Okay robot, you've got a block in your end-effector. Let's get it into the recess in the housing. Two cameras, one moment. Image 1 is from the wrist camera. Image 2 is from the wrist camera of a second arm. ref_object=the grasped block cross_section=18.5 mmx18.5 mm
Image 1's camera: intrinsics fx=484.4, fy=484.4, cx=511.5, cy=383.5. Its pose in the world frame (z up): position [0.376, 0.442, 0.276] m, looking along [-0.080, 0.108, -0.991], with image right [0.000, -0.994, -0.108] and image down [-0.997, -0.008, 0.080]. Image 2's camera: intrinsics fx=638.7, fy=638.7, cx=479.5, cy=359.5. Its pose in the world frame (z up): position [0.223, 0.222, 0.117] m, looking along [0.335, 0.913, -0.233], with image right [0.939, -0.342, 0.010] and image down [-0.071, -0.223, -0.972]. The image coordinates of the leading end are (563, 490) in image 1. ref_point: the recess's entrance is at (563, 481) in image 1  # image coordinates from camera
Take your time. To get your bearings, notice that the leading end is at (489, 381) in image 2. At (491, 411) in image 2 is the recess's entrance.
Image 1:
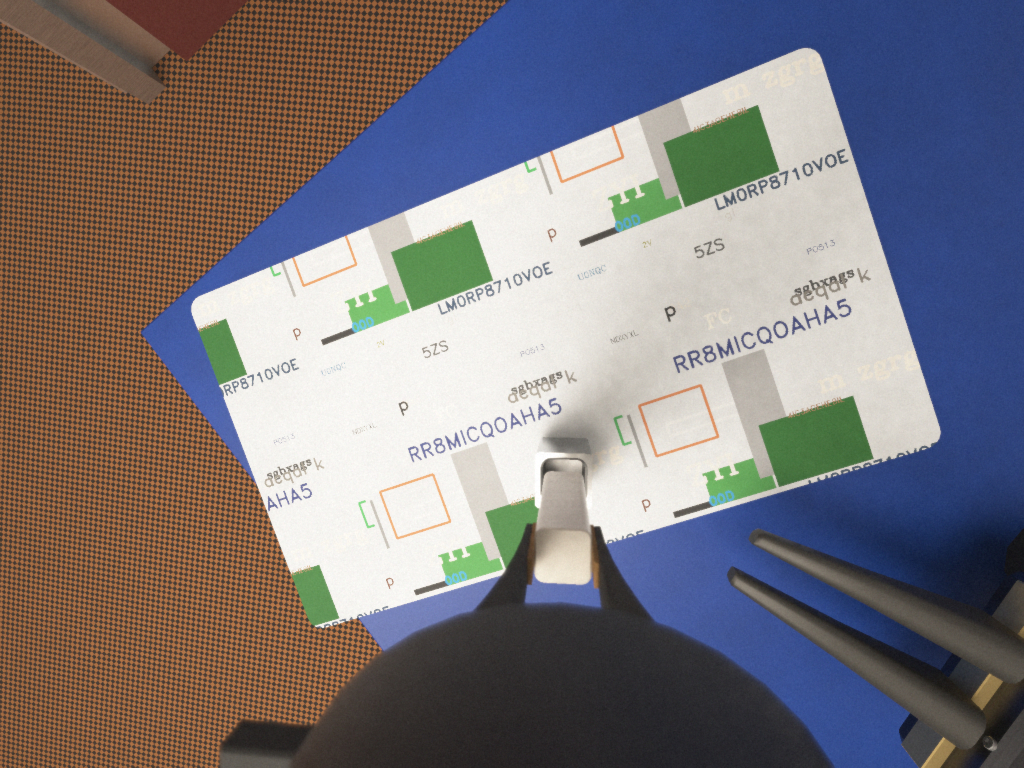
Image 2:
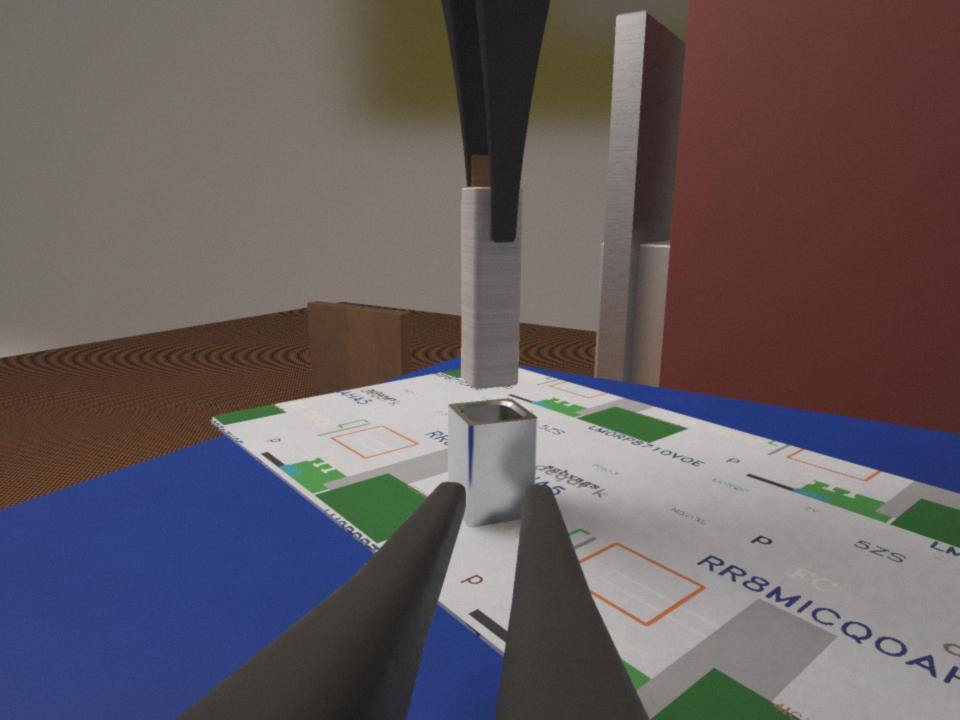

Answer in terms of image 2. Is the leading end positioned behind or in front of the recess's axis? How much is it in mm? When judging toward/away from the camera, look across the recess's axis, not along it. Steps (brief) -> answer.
Image 2: leading end at (489, 381), recess at (491, 411)
Image 1: leading end at (563, 490), recess at (563, 481)
Let g be the gap along the axis, d the offset away from image 2's camera, and s the offset to the right in image 2
s ≈ -1.1 mm
In image 2 it looks 11.3 mm out along the axis: 0.95 g + 0.31 d = 11.3
In image 1 it looks 0.0 mm across the axis (right is positive): -0.93 d + 0.36 s = 0.0
Solving: g = 12.0 mm, d = -0.4 mm
=> 0.4 mm in front
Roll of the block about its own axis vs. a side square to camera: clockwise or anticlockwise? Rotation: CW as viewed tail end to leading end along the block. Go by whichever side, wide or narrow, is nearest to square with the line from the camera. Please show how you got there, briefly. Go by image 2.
Across its leading end, its midline runs from (467, 383) to (510, 379)
Square to the camera, that would run from (466, 381) to (511, 381)
So it's rolled about 21° anticlockwise
=> anticlockwise
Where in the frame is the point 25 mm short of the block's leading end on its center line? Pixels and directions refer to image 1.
(563, 508)
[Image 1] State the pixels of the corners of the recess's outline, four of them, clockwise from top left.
(542, 459), (585, 460), (584, 502), (542, 501)
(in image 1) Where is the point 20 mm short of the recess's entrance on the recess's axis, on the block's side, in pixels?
(563, 493)
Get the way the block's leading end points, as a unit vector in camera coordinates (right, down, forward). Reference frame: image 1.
[0.11, -0.08, 0.99]
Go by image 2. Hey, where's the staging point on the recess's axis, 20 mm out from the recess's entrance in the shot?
(492, 360)
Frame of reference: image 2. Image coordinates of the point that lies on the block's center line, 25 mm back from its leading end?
(490, 316)
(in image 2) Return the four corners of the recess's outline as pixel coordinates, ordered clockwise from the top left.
(457, 405), (506, 400), (527, 416), (475, 422)
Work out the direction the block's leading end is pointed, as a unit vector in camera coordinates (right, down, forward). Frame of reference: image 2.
[-0.01, 0.97, 0.23]
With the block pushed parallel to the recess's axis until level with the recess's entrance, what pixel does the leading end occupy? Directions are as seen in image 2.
(488, 411)
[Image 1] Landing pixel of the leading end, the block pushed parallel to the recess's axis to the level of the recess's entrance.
(563, 483)
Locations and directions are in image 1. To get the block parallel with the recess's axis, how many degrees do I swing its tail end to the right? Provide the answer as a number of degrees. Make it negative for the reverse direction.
0
